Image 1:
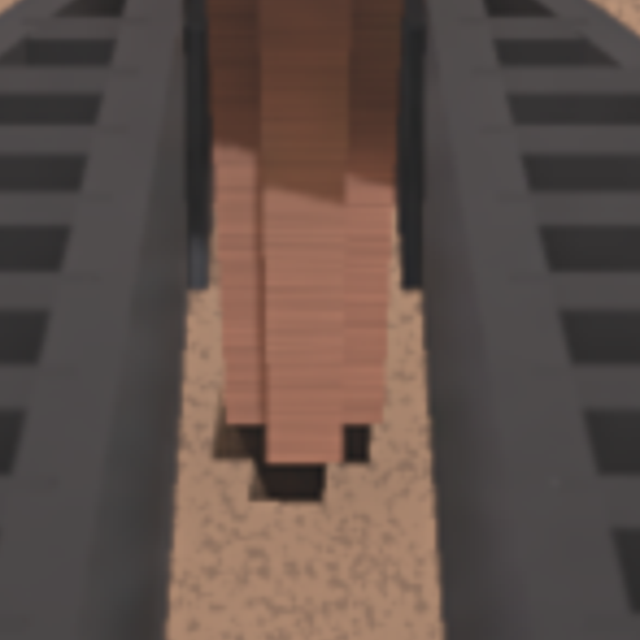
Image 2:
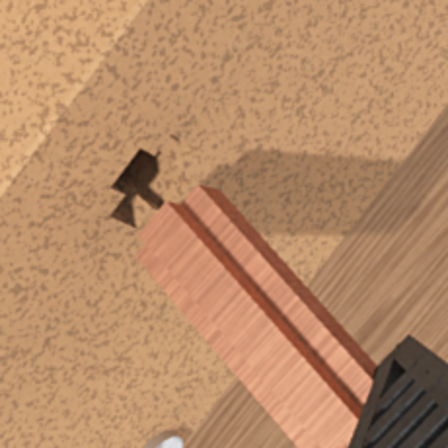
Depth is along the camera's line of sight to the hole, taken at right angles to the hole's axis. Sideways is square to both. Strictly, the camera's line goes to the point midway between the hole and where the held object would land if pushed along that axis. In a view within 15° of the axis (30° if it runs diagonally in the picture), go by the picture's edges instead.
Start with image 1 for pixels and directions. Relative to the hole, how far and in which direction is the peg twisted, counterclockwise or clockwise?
It's twisted 5° counterclockwise.
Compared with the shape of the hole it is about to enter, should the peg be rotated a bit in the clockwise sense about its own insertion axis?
Yes
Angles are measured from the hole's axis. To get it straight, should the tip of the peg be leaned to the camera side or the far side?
Lean it 4° to the far side.
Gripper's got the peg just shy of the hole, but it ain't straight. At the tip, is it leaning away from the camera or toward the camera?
Toward
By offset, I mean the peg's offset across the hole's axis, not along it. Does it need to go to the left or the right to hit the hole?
left
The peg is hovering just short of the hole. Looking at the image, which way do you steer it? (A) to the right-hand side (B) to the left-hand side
B
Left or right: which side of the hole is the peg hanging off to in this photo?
right
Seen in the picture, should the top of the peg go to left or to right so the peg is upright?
left
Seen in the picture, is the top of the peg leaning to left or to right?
right
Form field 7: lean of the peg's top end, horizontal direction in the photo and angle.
Right, 10°
